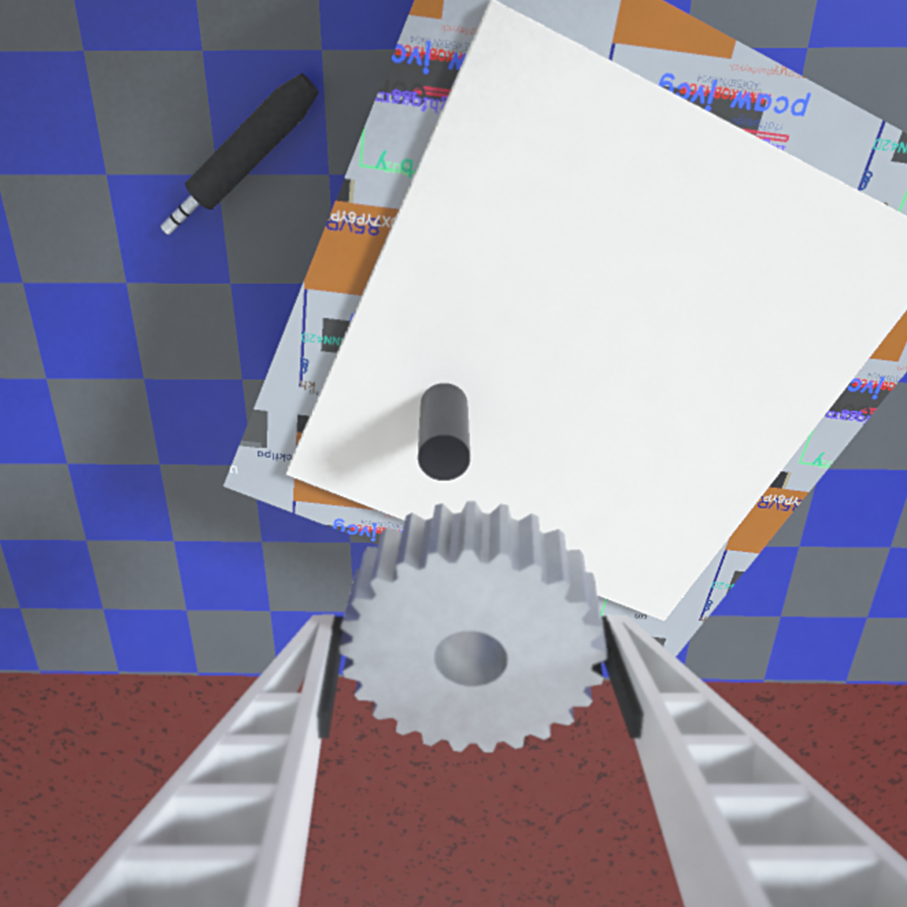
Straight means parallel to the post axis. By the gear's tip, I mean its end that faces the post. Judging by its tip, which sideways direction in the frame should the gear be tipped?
Left
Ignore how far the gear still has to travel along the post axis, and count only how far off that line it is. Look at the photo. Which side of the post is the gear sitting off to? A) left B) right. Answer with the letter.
B
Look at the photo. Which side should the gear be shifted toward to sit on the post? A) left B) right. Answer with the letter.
A
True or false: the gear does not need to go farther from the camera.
True
